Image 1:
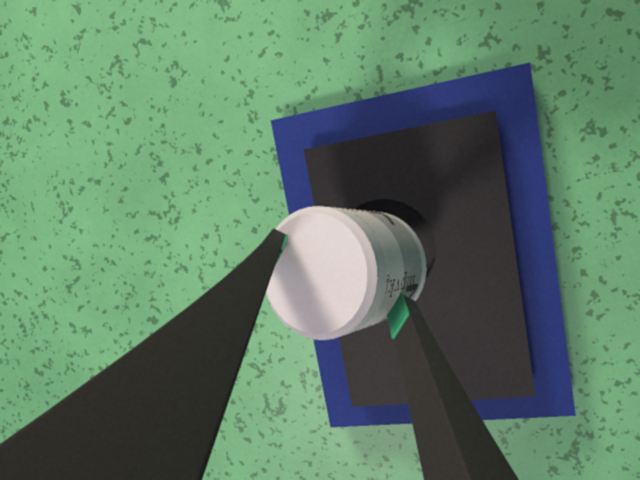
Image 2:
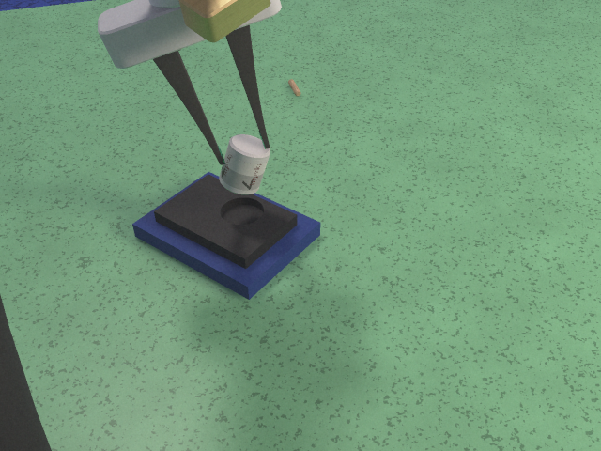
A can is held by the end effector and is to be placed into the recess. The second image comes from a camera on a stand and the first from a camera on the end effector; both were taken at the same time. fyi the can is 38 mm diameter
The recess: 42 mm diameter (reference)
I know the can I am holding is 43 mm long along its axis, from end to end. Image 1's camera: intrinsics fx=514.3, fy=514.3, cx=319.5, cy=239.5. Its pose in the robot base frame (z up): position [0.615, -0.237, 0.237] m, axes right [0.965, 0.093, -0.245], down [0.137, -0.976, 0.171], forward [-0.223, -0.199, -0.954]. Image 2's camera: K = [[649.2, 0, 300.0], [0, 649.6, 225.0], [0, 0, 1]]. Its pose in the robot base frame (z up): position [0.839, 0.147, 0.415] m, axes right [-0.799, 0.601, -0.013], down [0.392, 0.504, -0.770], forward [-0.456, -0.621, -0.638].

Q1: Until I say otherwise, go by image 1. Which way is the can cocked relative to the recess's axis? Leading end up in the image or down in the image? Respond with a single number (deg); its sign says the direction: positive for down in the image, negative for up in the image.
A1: +8

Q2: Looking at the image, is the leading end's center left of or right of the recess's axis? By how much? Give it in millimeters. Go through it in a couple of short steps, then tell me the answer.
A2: Leading end at (376, 265), recess at (384, 249)
Gap along the axis ≈ 32.3 mm
Pushed straight in, it lands at (387, 248)
Its miss has a component of 3.2 px right
Scale that way ≈ 2.42 px/mm
Offset = 3.2 / 2.42 = 1.3 mm
=> 1.3 mm right
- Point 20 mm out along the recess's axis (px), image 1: (377, 259)
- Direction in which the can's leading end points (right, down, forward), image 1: [0.51, -0.01, 0.86]
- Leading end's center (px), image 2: (238, 184)
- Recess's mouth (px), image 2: (242, 210)
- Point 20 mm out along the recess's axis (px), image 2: (240, 194)
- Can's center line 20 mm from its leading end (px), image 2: (244, 166)
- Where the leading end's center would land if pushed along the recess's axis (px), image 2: (241, 211)

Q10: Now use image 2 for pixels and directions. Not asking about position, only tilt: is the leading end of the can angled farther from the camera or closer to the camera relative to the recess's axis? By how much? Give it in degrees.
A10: 3° closer

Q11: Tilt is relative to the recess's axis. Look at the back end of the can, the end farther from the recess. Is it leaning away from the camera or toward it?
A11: Away
